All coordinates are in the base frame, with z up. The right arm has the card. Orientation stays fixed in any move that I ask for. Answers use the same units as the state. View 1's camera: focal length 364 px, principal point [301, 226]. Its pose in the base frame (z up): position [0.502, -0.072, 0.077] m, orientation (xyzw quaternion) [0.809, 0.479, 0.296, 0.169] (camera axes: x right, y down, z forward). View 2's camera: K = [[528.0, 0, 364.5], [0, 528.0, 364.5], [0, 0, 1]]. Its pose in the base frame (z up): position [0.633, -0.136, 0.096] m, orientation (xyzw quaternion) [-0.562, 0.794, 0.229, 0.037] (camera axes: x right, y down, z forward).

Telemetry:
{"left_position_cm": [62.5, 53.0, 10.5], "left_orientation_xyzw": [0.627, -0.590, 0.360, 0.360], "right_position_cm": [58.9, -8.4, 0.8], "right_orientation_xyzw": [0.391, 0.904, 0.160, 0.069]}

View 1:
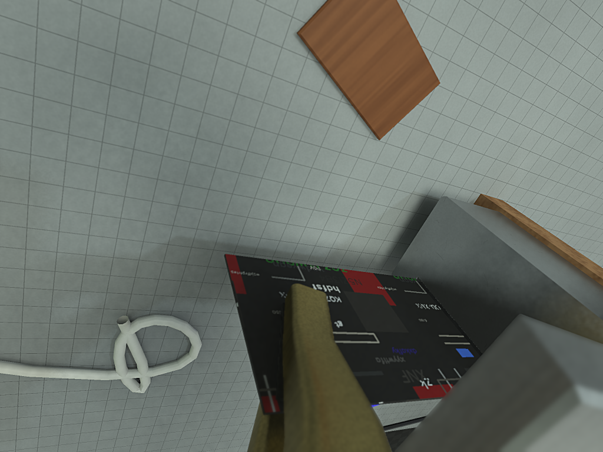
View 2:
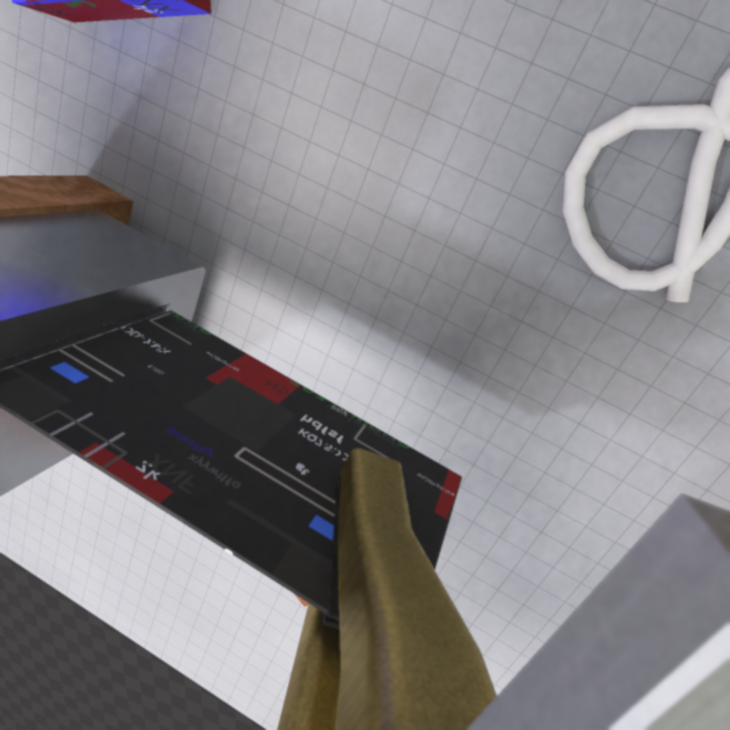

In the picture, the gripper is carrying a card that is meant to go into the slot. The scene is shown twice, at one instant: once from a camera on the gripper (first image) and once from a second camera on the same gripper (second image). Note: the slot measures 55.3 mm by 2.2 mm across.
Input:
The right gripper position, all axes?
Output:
[58.9, -8.4, 0.8]
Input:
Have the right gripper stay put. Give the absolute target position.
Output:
[58.9, -8.4, 0.8]
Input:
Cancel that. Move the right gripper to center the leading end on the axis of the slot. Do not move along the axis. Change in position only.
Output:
[0.0, 0.0, 0.0]
